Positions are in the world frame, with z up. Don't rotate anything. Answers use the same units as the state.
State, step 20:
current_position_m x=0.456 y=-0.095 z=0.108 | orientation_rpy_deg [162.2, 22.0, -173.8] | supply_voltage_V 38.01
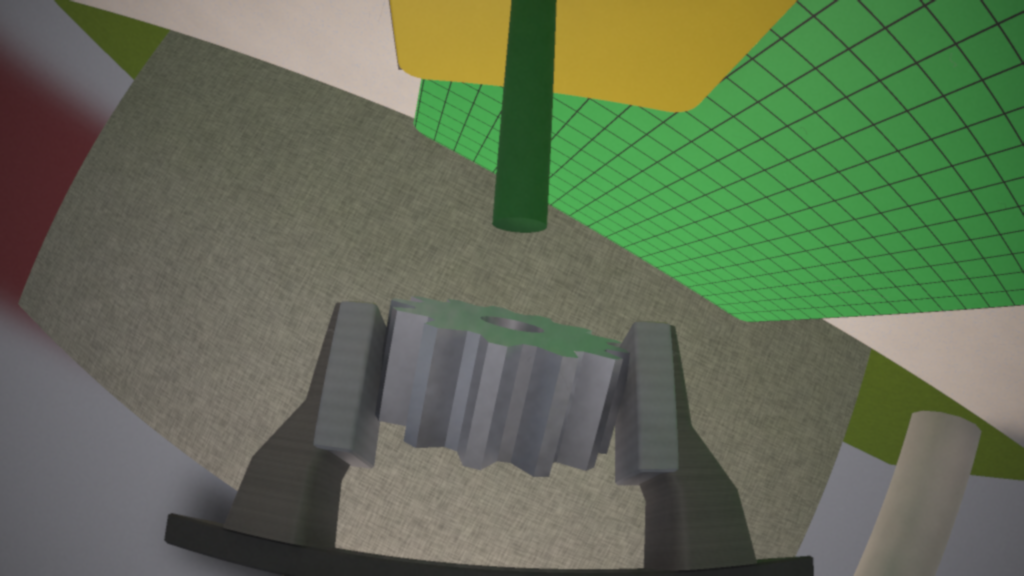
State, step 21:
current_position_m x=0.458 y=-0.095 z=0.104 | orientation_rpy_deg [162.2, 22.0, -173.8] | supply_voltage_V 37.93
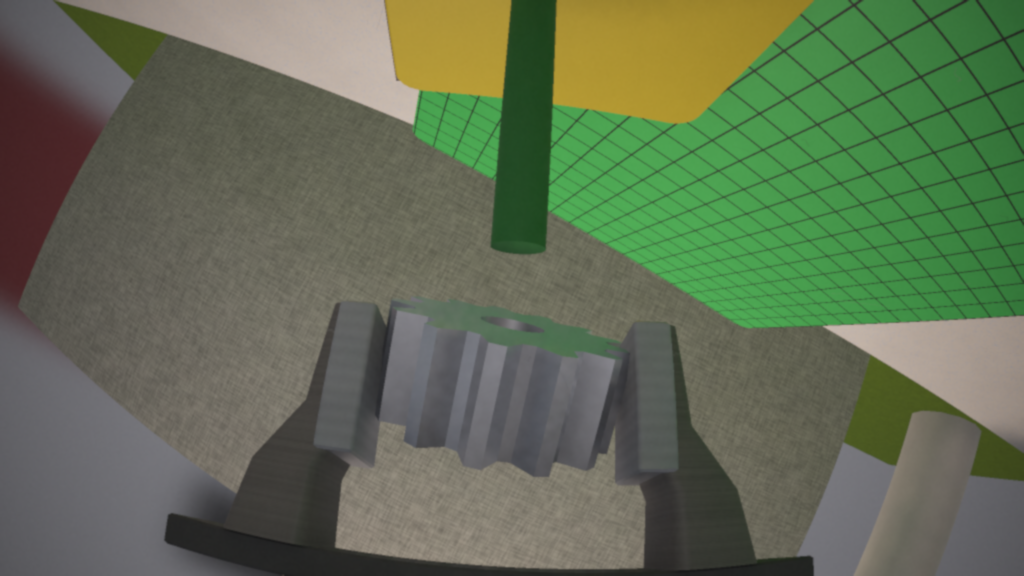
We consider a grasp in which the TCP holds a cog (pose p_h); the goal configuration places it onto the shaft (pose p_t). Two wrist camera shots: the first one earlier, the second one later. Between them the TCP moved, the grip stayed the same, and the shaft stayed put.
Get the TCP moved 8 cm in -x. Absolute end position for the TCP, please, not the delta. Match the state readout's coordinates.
x=0.378 y=-0.095 z=0.104
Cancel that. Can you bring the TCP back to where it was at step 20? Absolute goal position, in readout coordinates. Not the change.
x=0.456 y=-0.095 z=0.108
